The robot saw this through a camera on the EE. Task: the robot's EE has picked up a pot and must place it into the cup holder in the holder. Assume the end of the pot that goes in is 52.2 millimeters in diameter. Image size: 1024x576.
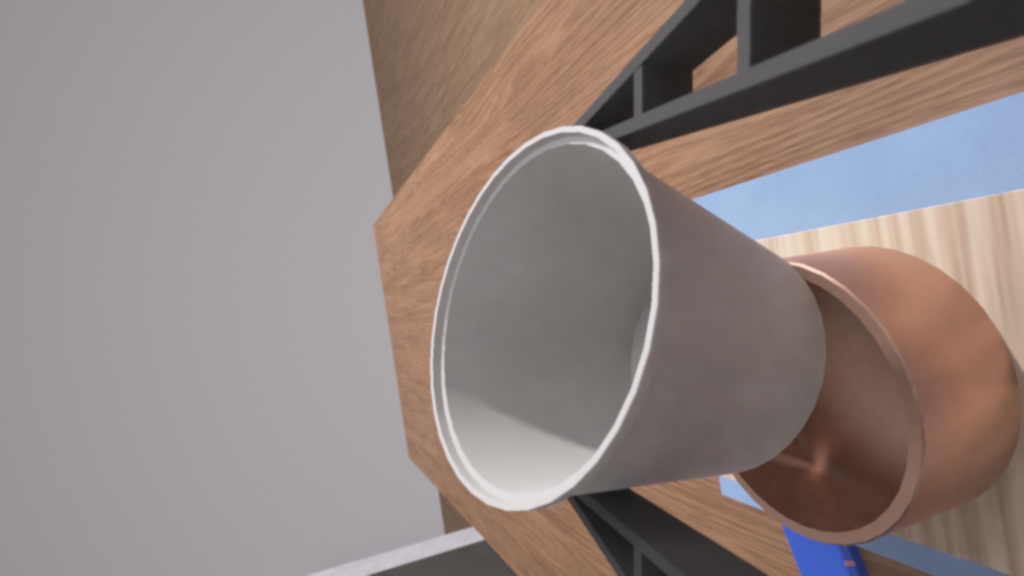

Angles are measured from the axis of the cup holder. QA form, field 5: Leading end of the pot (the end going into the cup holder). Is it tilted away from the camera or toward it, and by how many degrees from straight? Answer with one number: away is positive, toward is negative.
17°
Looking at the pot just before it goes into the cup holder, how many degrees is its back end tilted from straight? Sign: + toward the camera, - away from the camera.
+17°
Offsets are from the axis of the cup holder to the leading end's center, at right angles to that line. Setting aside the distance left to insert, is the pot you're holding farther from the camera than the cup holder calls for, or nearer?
Farther
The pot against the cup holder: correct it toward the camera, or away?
toward the camera
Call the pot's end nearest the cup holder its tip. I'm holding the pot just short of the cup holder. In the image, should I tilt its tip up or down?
Up
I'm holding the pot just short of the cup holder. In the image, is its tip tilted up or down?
Down
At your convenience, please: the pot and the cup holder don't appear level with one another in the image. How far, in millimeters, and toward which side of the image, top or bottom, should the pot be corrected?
Toward the bottom, 13.2 mm
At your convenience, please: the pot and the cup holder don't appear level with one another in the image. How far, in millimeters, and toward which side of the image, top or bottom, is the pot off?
Toward the top, 13.2 mm
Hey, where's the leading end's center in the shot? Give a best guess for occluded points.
x=713, y=354
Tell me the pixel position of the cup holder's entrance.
x=783, y=399
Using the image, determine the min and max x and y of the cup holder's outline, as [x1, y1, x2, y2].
[700, 273, 908, 531]
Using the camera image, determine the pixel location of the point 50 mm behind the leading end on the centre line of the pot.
x=535, y=313
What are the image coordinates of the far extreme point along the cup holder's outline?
x=707, y=412
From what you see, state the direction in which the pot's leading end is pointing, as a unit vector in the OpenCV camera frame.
[0.83, 0.21, 0.52]
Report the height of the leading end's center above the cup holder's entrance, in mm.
10.3 mm
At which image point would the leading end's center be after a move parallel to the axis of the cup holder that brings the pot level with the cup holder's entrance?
x=748, y=346
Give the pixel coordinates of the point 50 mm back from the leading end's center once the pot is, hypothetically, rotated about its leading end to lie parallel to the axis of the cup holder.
x=508, y=399
